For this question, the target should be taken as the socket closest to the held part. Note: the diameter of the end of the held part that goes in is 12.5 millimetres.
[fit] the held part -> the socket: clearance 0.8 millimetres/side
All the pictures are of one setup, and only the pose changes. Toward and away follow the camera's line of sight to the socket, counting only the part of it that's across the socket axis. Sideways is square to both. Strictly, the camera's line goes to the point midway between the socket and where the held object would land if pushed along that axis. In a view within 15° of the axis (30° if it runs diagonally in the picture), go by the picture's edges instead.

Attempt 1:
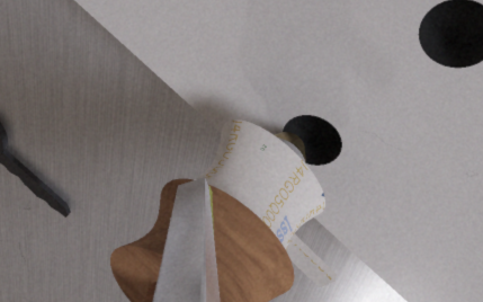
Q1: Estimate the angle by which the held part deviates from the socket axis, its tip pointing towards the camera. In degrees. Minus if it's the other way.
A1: 2
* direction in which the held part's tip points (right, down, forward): [0.50, -0.68, 0.53]
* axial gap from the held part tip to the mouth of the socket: 0.001 m

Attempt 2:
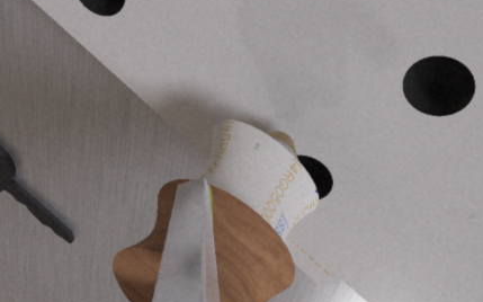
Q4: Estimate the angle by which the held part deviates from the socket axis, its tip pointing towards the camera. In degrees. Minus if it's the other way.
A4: 1
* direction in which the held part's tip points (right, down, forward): [0.44, -0.69, 0.57]
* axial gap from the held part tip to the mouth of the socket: 0.005 m

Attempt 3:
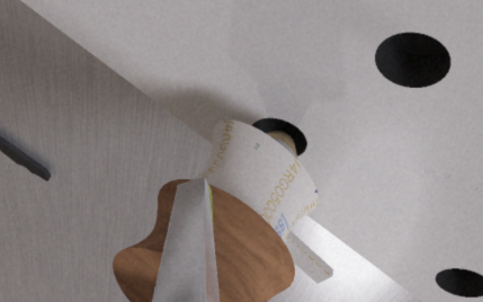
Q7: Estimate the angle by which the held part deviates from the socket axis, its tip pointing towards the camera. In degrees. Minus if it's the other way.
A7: -11
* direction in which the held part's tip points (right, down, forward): [0.44, -0.69, 0.57]
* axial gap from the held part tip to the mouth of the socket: 0.003 m

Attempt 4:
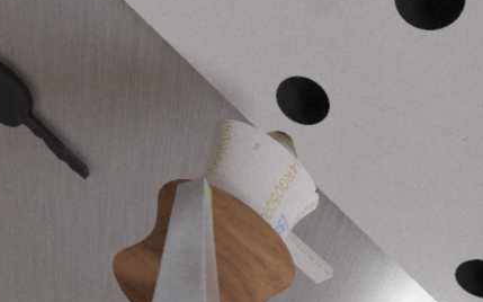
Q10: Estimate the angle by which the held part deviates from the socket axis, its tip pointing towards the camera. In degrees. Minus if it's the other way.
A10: -2
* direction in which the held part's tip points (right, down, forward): [0.44, -0.69, 0.57]
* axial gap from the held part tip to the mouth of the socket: 0.018 m

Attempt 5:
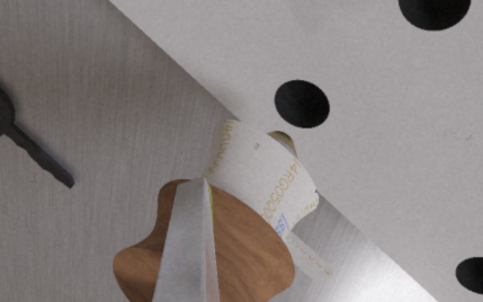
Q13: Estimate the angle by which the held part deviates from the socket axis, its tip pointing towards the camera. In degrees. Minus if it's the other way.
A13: 0
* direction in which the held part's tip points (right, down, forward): [0.44, -0.69, 0.57]
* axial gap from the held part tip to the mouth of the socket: 0.016 m

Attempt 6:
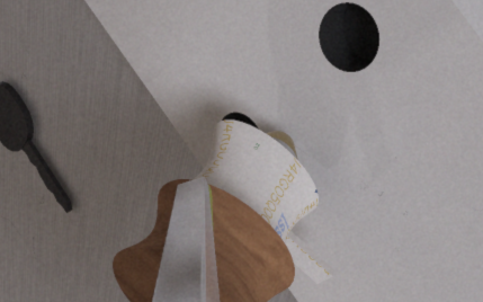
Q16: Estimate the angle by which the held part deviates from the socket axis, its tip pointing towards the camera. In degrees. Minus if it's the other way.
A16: -5
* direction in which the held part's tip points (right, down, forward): [0.44, -0.69, 0.57]
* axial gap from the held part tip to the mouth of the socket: 0.003 m

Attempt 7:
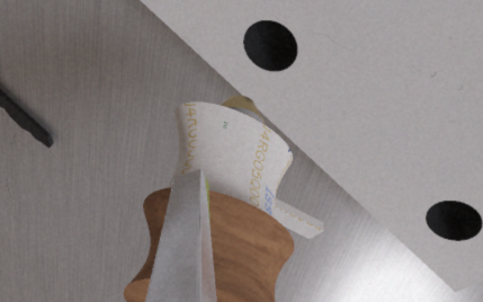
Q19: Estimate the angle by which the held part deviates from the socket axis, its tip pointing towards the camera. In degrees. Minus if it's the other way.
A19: 5
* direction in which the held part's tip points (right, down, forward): [0.19, -0.87, 0.47]
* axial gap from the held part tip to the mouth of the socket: 0.025 m

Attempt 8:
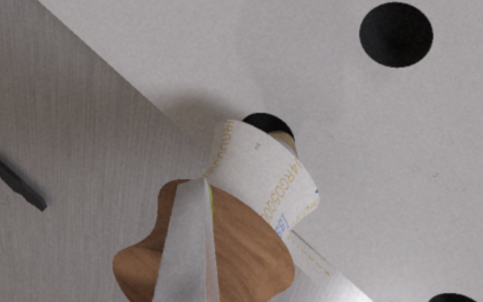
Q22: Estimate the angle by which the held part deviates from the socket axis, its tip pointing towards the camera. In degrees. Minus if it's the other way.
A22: 0
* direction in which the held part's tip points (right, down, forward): [0.45, -0.69, 0.57]
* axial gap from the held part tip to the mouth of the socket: 0.002 m
